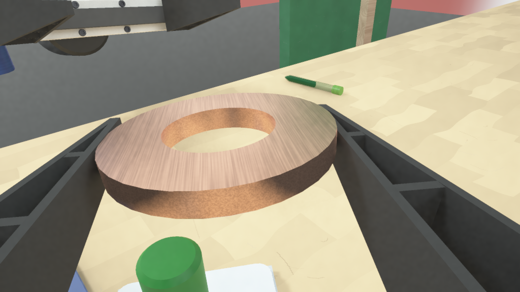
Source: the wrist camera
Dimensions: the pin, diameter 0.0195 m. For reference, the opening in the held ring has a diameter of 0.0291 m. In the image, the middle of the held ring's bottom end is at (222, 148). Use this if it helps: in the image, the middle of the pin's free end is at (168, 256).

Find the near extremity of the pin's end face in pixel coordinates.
(169, 278)
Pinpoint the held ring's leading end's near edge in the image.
(250, 212)
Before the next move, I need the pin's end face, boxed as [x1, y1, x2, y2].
[140, 236, 195, 279]
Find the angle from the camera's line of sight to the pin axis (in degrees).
43
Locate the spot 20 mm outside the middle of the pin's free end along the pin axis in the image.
(155, 205)
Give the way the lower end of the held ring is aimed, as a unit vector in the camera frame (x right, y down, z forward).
[0.08, 0.90, 0.43]
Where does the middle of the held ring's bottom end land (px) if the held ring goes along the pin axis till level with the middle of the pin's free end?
(232, 239)
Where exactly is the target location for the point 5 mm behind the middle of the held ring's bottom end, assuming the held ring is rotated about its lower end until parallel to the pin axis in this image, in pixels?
(220, 132)
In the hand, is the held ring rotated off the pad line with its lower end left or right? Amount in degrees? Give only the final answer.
3 deg right
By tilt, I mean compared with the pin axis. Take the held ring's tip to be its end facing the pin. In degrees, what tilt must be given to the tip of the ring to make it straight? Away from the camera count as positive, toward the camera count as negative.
+6°
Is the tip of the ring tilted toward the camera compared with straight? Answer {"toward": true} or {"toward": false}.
{"toward": true}
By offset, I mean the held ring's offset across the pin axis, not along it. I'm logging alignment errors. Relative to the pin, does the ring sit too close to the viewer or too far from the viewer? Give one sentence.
It sits too far from the viewer.
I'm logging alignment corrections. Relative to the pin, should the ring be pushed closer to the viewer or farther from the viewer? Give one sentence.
It should be pushed closer to the viewer.
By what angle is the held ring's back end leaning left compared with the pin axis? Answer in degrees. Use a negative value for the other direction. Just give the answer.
1
